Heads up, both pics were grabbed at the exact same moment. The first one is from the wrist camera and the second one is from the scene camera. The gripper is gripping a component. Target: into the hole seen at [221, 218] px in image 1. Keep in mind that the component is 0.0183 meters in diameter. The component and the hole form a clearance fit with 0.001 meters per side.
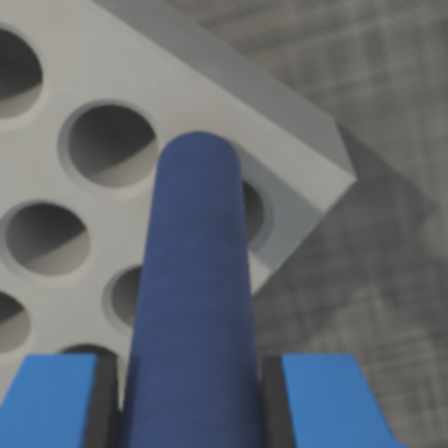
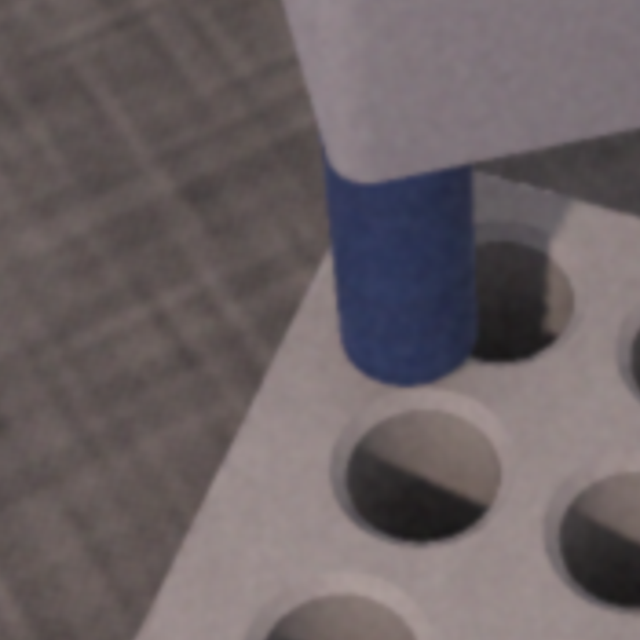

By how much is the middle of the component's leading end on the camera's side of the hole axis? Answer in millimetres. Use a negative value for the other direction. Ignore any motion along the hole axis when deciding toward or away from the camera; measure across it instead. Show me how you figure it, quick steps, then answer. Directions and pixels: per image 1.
Image 1: leading end at [198, 170], hole at [221, 218]
Image 2: leading end at [408, 329], hole at [500, 292]
Let g be the gap along the axis, d the offset away from image 1's camera, and s the offset to the right in image 1
s ≈ -5.0 mm
In image 1 it looks -10.6 mm out along the axis: 0.49 g + 0.87 d + 0.03 s = -10.6
In image 2 it looks -12.3 mm across the axis (right is positive): 0.97 d - 0.25 s = -12.3
Solving: g = 3.5 mm, d = -14.0 mm
Answer: 14.0

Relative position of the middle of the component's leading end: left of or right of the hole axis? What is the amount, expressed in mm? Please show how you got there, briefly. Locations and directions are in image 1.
Leading end at [198, 170], hole at [221, 218]
Gap along the axis ≈ 3.6 mm
Pushed straight in, it lands at [198, 163]
Its miss has a component of 22.1 px left
Scale that way ≈ 4.45 px/mm
Offset = 22.1 / 4.45 = 5.0 mm
Answer: 5.0 mm left
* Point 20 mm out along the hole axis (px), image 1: [222, 266]
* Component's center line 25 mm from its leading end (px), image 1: [197, 227]
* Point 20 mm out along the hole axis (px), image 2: [498, 203]
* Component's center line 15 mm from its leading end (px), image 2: [404, 263]
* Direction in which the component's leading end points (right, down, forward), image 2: [-0.02, 0.61, 0.79]
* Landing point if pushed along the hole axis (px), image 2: [409, 344]

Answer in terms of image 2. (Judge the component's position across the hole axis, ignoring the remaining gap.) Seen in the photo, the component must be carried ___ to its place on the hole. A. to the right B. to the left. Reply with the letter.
A

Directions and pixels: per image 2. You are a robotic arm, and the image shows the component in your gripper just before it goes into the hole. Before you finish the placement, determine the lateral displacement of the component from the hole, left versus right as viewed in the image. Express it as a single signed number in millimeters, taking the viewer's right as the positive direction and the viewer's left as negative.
-12.5 mm
